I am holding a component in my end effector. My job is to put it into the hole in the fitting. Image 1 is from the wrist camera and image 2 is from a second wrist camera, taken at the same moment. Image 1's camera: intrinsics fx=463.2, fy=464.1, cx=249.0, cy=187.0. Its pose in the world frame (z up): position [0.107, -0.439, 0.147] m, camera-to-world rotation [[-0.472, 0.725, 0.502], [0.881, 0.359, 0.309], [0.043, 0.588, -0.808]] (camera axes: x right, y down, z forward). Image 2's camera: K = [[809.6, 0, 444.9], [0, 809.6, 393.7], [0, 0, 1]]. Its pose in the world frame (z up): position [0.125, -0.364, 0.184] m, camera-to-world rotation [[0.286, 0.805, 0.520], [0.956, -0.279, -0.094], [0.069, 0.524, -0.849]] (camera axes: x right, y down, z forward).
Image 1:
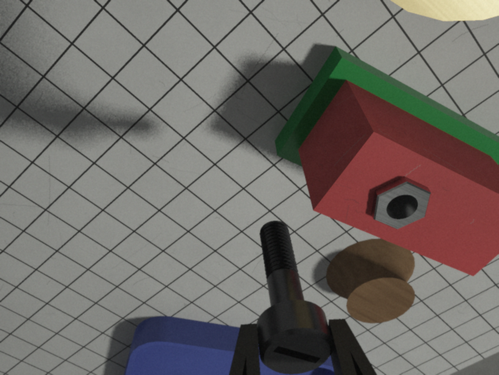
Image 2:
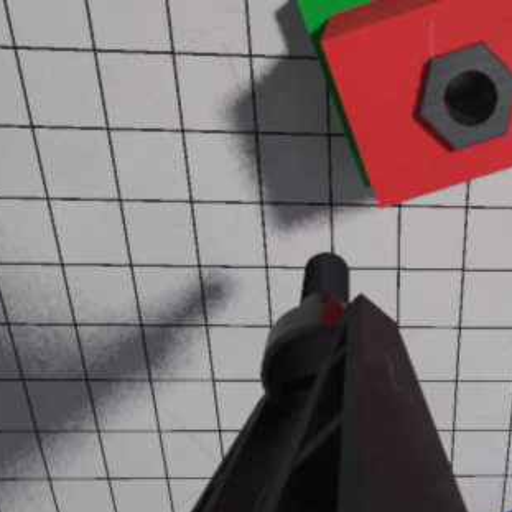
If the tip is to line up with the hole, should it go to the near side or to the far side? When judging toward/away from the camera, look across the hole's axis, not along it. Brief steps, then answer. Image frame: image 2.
Image 2: tip at (327, 272), hole at (470, 98)
Image 1: tip at (273, 231), hole at (402, 207)
Let g be the gap along the axis, d the offset away from image 2's camera, and s the offset to the right in image 2
s ≈ -25.7 mm
In image 2 it looks 14.7 mm out along the axis: 0.22 g + 0.89 d + 0.4 s = 14.7
In image 1 it looks -7.9 mm out along the axis: 0.68 g + 0.21 d + 0.7 s = -7.9
Solving: g = 6.7 mm, d = 26.4 mm
Final answer: near side
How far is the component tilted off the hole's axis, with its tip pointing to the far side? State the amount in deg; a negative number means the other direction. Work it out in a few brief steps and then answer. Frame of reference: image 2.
If it were straight, the component would be seen about 23° from end-on
It's seen about 22° from end-on
Its rear end leans 23 - 22 = 1° to the near side, so its tip points to the far side
Final answer: 1
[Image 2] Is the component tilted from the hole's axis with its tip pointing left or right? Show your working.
Tip at (327, 272)
30 mm back along its center line: (320, 352)
If it were straight, that would be at (315, 357)
The difference has a component of 5.7 px right
At about 7.17 px/mm, that's 5.7 / 7.17 = 0.8 mm
Its rear end leans asin(0.8 / 30) = 2° that way, so its tip points left
Final answer: left
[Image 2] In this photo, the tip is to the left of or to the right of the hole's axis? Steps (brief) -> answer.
Tip at (327, 272), hole at (470, 98)
Gap along the axis ≈ 6.8 mm
Pushed straight in, it lands at (329, 257)
Its miss has a component of 150.4 px left
Scale that way ≈ 5.85 px/mm
Offset = 150.4 / 5.85 = 25.7 mm
Final answer: left
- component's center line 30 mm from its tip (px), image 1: (291, 322)
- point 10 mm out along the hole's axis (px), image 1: (413, 230)
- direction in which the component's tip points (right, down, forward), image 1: [-0.08, -0.59, 0.81]
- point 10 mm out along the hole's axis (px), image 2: (477, 112)
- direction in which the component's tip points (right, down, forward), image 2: [-0.09, -0.50, 0.86]
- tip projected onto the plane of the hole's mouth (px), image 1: (271, 215)
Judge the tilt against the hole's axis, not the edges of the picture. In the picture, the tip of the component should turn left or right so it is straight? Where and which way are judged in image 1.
right
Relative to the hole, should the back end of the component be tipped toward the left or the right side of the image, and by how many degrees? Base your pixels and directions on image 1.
Toward the left side, 2 degrees
